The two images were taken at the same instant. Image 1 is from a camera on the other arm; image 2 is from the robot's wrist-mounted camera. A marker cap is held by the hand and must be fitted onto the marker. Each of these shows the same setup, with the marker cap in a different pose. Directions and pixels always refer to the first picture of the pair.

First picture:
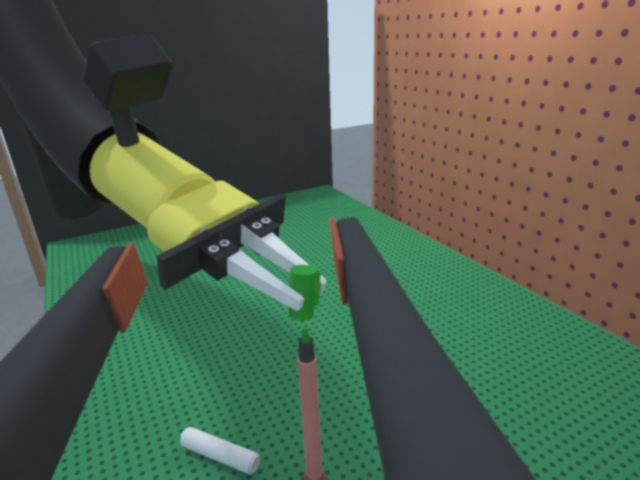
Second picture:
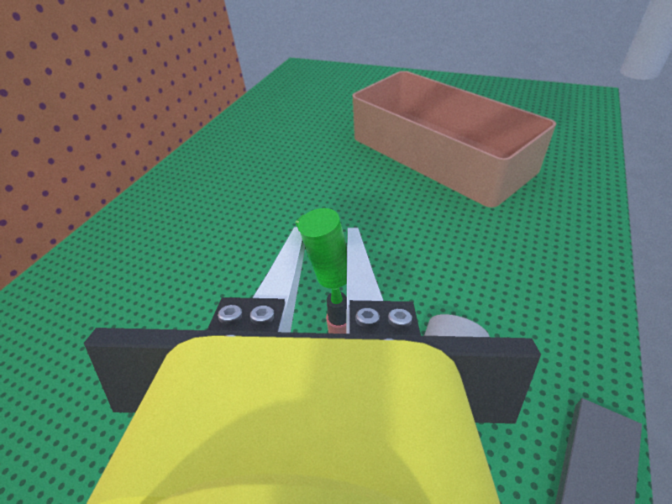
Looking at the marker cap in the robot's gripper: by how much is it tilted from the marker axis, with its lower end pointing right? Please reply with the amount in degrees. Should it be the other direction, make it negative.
-6

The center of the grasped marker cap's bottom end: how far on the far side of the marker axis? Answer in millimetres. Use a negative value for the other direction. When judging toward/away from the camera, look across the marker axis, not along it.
0

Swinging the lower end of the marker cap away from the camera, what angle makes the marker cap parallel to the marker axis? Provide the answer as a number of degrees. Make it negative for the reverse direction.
5

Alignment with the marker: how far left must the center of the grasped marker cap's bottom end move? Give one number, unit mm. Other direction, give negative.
-2

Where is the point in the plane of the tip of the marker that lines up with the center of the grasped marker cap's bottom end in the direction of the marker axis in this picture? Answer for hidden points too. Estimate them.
(302, 328)

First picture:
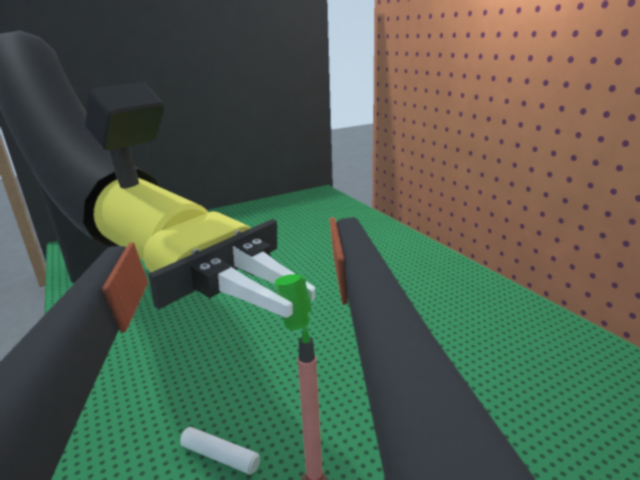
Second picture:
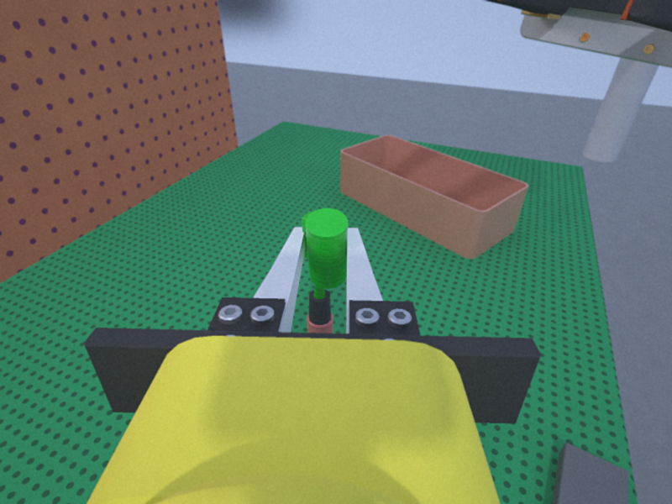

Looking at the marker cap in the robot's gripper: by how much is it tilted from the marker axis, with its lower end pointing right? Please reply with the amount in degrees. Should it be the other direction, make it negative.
8

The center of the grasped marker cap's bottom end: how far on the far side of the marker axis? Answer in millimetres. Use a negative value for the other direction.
-1

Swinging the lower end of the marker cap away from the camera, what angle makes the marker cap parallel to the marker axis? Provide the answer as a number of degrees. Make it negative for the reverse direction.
8

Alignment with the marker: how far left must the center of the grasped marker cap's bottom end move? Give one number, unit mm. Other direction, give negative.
-4

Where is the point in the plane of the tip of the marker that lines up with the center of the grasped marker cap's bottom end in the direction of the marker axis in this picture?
(297, 330)

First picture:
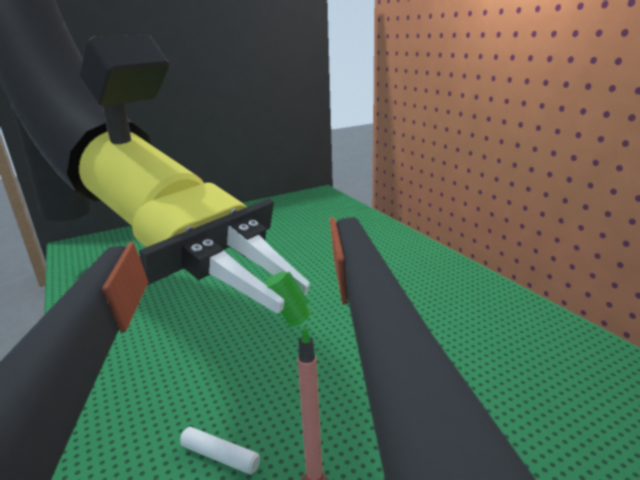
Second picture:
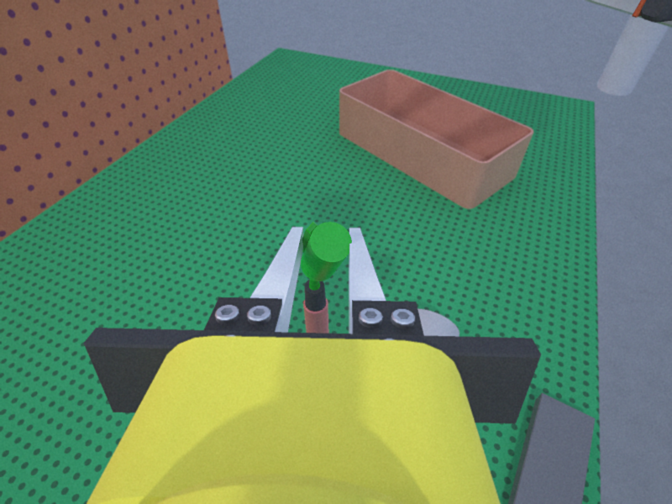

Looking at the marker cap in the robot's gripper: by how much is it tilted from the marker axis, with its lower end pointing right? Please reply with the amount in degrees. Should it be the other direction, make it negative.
26

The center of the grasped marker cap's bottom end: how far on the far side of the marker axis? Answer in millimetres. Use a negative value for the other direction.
-1

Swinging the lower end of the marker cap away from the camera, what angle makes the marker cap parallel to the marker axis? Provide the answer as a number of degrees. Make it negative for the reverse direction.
8

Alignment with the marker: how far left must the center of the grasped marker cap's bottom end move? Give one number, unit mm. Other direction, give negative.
-3

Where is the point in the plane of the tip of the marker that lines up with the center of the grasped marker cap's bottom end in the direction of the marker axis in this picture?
(300, 329)

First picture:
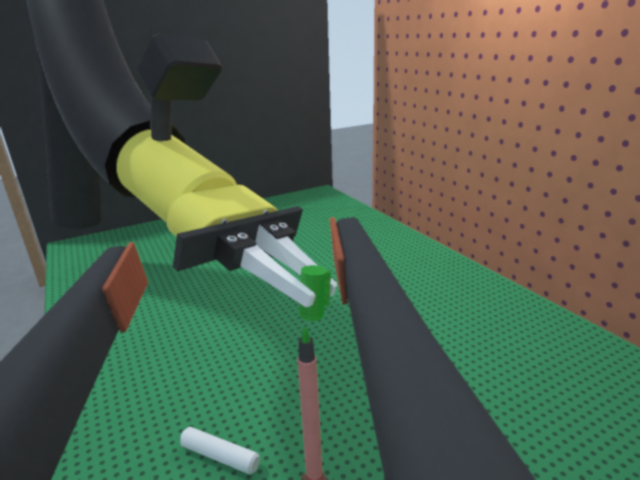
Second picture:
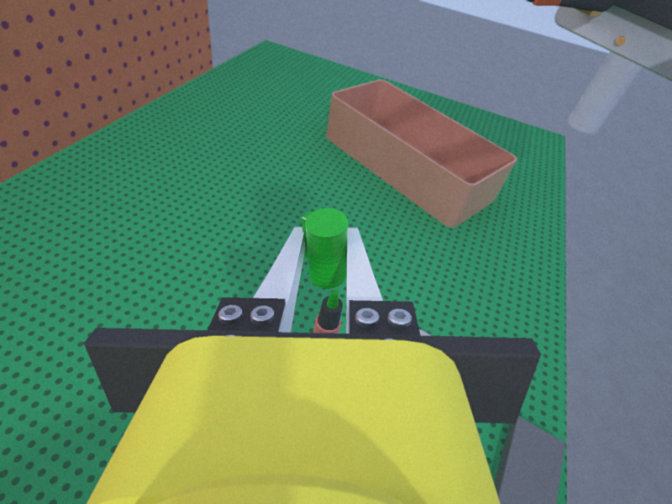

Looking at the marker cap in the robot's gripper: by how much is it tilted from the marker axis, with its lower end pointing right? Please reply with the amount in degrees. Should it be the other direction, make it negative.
-6

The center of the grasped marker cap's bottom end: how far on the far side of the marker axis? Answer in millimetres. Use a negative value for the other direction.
2

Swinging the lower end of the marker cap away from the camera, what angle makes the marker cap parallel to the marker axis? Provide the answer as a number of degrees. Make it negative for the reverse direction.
6

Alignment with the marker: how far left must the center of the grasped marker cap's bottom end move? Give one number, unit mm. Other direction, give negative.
4

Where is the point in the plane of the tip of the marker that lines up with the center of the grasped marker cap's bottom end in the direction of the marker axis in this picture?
(312, 326)

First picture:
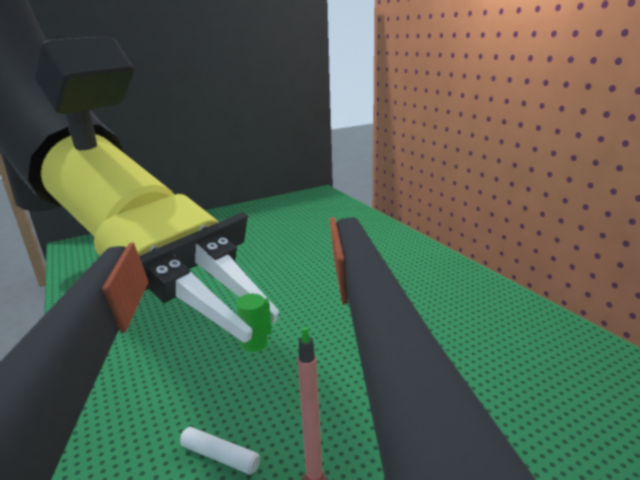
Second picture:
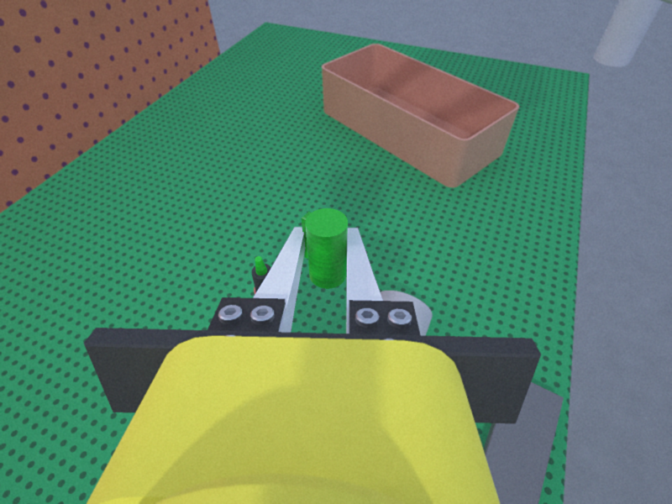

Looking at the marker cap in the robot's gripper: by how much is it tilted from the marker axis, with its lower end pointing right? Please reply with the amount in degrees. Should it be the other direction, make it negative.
-2

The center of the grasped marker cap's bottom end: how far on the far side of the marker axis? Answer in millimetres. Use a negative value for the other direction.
-13

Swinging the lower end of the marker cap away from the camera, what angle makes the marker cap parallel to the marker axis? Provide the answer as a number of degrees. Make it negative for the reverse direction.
-3

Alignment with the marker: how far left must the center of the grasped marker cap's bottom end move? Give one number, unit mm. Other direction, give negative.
-29

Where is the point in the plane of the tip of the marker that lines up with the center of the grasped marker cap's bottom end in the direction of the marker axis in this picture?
(255, 348)
